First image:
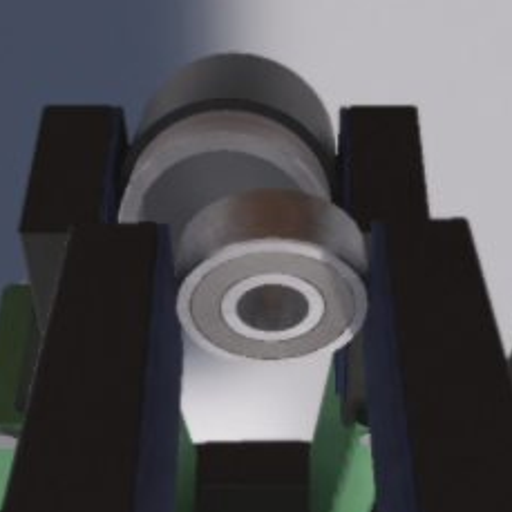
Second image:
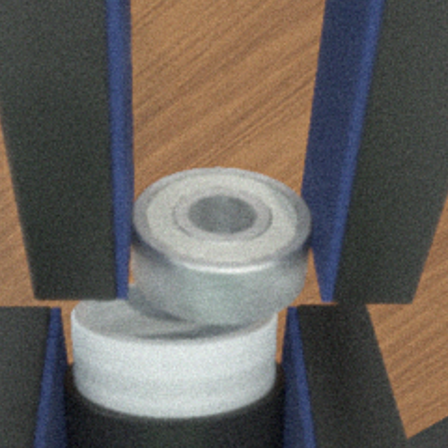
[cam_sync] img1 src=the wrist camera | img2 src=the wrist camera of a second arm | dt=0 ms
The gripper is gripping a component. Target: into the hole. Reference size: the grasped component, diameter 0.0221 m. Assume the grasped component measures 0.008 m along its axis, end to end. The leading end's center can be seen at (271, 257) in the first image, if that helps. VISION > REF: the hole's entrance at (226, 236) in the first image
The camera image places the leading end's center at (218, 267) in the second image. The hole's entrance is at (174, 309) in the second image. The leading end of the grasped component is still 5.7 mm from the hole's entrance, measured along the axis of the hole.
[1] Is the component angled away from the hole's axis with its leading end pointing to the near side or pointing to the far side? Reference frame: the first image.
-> near side
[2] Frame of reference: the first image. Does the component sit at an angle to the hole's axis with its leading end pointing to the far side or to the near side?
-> near side
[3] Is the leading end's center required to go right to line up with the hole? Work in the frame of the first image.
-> no
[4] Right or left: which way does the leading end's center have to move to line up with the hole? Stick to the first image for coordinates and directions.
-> left
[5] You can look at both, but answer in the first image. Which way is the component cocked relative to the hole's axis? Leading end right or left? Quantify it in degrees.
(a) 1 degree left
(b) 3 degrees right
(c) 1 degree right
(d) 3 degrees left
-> d
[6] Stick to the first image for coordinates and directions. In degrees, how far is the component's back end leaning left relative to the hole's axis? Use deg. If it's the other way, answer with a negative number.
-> -3
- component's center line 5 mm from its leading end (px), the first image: (272, 288)
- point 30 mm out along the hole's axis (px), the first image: (210, 363)
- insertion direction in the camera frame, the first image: [-0.03, -0.43, 0.90]
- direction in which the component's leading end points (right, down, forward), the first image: [-0.04, -0.73, 0.68]
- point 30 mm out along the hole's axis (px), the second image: (172, 66)
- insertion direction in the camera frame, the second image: [0.00, 0.93, 0.36]
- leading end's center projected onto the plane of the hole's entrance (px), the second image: (218, 309)
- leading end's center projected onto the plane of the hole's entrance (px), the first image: (272, 237)
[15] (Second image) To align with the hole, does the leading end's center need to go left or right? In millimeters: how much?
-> left, 6 mm
